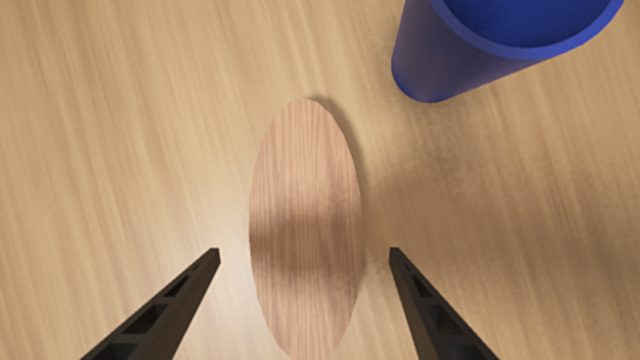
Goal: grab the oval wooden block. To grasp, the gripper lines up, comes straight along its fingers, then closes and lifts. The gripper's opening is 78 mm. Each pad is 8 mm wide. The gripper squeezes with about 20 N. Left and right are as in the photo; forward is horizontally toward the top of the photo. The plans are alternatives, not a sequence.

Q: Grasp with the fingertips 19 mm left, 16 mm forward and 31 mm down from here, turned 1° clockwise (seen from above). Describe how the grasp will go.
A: A finger hits the oval wooden block on the way in.

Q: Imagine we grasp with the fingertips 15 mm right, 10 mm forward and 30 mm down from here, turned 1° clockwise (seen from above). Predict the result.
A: A finger hits the oval wooden block on the way in.

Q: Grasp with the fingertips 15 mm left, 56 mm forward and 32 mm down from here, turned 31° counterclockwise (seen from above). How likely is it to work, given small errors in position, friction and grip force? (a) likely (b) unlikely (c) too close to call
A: c
